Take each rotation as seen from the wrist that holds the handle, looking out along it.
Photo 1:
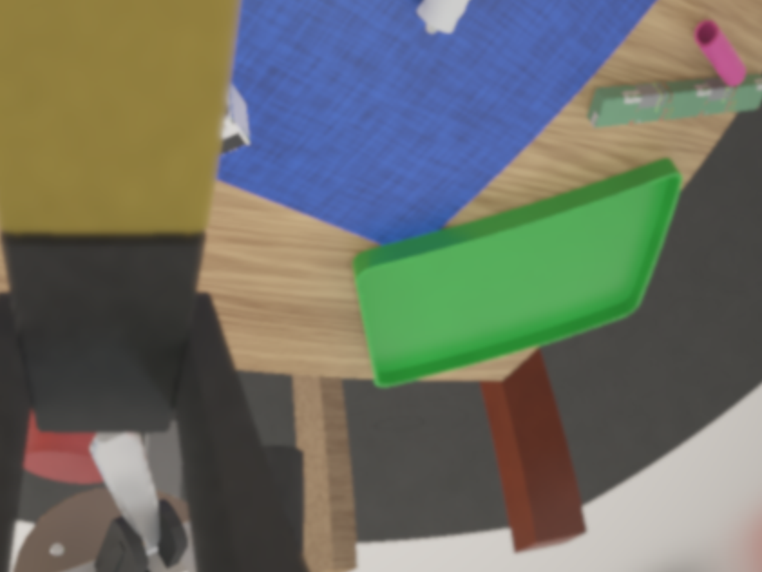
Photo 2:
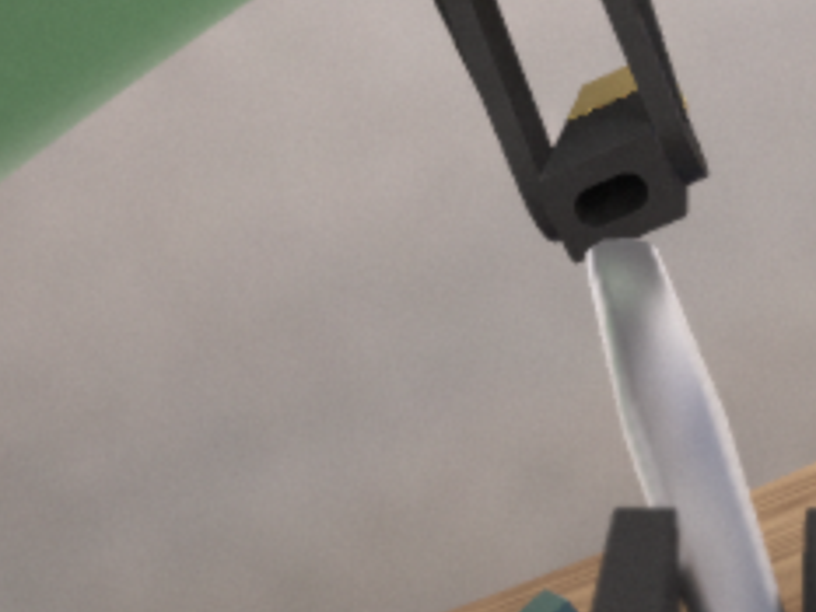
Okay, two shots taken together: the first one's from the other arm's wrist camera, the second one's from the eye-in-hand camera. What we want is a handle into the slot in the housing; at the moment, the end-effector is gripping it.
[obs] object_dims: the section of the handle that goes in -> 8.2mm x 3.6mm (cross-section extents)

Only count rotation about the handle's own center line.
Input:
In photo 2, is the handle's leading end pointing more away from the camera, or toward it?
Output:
away
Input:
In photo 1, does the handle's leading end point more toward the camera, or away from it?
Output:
toward
